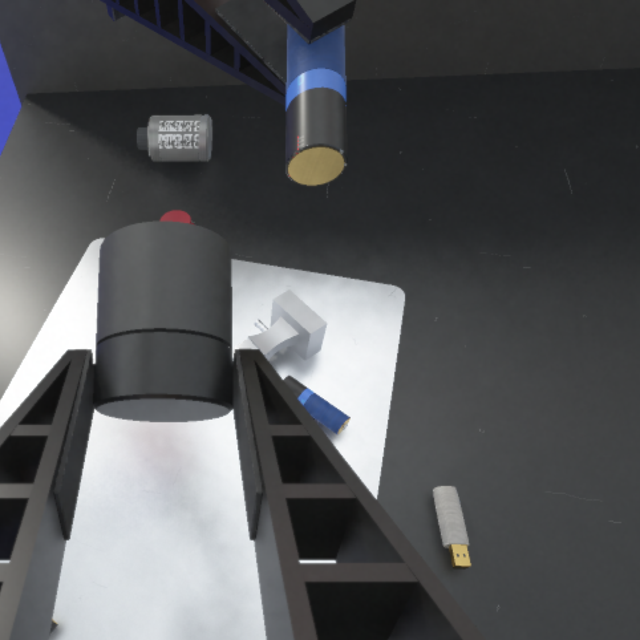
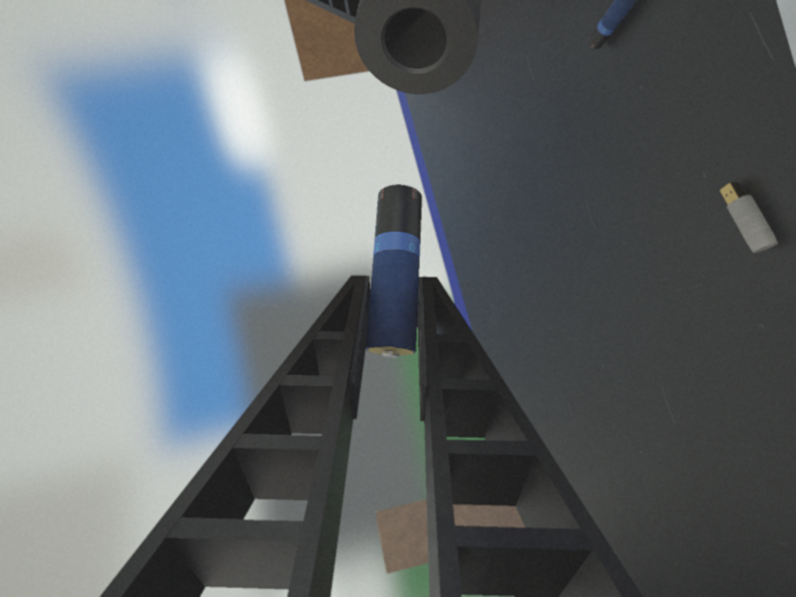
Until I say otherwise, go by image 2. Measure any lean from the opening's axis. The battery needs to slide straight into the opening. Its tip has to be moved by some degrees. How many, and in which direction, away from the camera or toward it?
3 degrees, away from the camera.
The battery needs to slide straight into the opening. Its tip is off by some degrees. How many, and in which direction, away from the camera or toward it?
3 degrees, toward the camera.
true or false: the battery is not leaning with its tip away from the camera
true
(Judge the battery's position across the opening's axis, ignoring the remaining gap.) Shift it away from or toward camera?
Toward
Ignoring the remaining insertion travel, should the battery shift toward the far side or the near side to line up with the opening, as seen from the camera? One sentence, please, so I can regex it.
It should shift toward the near side.
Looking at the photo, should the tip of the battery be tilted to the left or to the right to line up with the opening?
To the right.
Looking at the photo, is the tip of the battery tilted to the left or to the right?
To the left.
